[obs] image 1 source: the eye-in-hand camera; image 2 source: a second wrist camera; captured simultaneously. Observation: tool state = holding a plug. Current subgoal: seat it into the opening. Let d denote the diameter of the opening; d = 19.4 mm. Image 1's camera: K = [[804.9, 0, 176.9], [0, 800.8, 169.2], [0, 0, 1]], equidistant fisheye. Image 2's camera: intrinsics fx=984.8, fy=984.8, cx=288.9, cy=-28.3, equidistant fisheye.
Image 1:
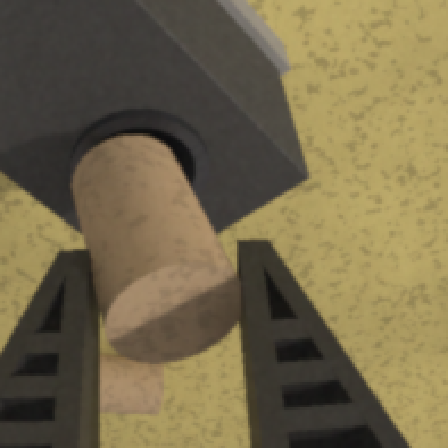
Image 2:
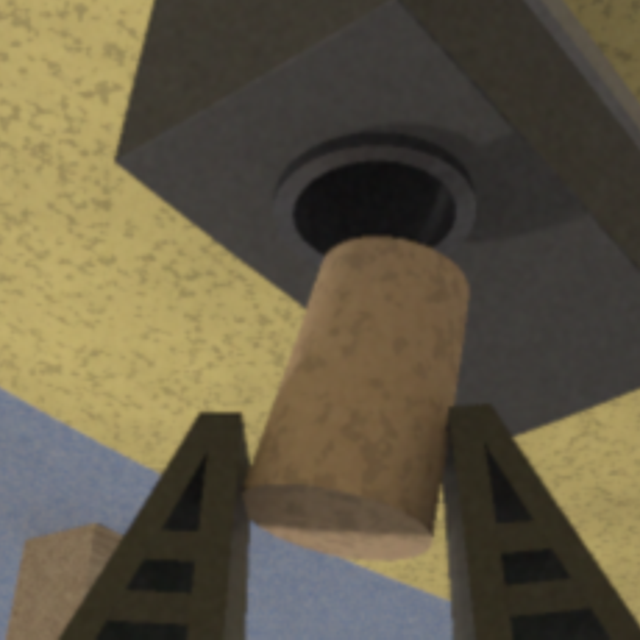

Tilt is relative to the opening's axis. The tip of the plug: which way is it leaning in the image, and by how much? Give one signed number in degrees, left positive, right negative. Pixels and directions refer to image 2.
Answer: -12.4°
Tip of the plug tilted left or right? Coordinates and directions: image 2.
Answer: Right
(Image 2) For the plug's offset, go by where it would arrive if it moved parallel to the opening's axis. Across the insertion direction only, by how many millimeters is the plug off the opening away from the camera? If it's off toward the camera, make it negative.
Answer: +4.4 mm
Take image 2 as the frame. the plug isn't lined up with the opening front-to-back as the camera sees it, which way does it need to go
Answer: forward, toward the camera
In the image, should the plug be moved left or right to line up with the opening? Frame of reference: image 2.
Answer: Left
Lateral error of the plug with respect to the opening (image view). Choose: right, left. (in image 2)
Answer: Right
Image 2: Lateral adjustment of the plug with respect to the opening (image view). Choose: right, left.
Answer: Left
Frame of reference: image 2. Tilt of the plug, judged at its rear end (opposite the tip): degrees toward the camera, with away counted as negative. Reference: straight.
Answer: -1.6°
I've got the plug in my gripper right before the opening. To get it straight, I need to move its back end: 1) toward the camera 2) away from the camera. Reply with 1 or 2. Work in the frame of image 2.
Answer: 1
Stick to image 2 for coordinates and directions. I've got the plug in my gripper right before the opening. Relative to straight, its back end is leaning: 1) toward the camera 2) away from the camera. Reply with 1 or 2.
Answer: 2
